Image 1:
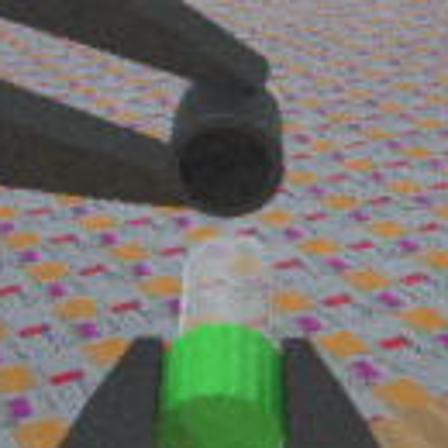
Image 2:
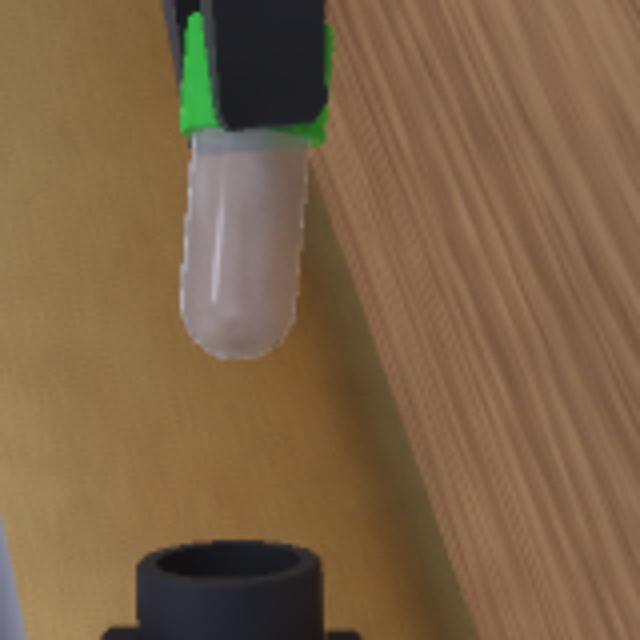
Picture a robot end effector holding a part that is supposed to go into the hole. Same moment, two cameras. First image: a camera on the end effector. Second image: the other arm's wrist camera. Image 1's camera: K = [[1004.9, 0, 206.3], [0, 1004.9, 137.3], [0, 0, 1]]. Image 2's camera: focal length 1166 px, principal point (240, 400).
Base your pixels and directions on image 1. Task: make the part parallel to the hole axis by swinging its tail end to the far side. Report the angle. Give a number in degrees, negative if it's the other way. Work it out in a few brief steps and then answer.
Tip at (228, 247)
30 mm back along its center line: (222, 379)
If it were straight, that would be at (221, 363)
The difference has a component of 17.2 px to the far side
At about 5.26 px/mm, that's 17.2 / 5.26 = 3.3 mm
Its tail end leans asin(3.3 / 30) = 6° that way, so its tip points to the near side
Answer: -6

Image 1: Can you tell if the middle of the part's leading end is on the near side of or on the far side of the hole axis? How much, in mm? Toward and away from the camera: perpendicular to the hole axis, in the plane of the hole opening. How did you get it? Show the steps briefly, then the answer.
Image 1: tip at (228, 247), hole at (224, 168)
Image 2: tip at (233, 359), hole at (229, 560)
Let g be the gap along the axis, d the offset away from image 1's camera, and s the offset to the right in image 1
s ≈ 1.8 mm
In image 1 it looks 13.6 mm out along the axis: 0.5 g + 0.87 d - 0.01 s = 13.6
In image 2 it looks 24.7 mm out along the axis: 0.97 g + 0.03 d + 0.24 s = 24.7
Solving: g = 25.0 mm, d = 1.3 mm
Answer: 1.3 mm to the far side

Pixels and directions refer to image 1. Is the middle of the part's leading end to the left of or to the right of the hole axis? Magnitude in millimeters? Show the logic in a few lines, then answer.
Tip at (228, 247), hole at (224, 168)
Gap along the axis ≈ 24.9 mm
Pushed straight in, it lands at (233, 175)
Its miss has a component of 9.2 px right
Scale that way ≈ 5.15 px/mm
Offset = 9.2 / 5.15 = 1.8 mm
Answer: 1.8 mm right
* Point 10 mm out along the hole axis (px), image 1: (222, 195)
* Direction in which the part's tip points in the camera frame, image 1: [0.05, -0.56, 0.83]
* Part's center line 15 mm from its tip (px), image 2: (243, 238)
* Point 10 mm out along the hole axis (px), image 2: (227, 481)
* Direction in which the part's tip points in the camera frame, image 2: [-0.08, 0.99, 0.08]
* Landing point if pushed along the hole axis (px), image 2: (238, 556)

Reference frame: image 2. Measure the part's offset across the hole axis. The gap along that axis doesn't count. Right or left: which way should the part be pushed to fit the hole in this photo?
It should be pushed to the left.

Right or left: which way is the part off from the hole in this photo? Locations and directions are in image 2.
It's off to the right.
